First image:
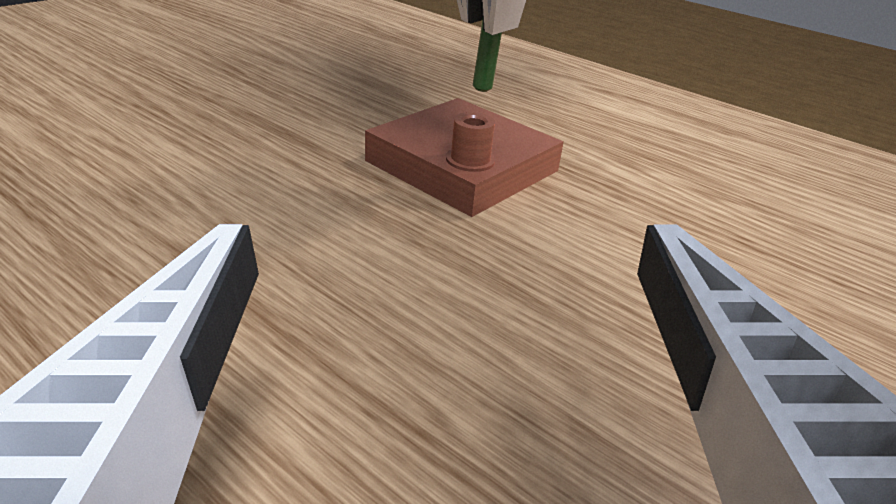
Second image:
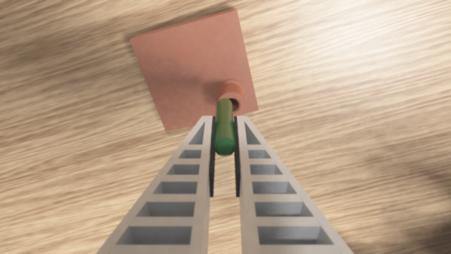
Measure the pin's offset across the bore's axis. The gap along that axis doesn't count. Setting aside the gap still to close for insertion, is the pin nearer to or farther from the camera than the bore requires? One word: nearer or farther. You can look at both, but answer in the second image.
nearer
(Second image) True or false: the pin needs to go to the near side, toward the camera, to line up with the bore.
False
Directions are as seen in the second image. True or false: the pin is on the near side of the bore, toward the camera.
True
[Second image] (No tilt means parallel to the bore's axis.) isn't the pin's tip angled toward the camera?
no
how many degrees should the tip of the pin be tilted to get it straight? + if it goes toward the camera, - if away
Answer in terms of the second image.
+3°
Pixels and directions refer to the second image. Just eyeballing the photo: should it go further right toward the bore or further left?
It should go further right.
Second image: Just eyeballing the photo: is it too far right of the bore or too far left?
It's too far left.
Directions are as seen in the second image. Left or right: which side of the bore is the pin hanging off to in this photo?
left
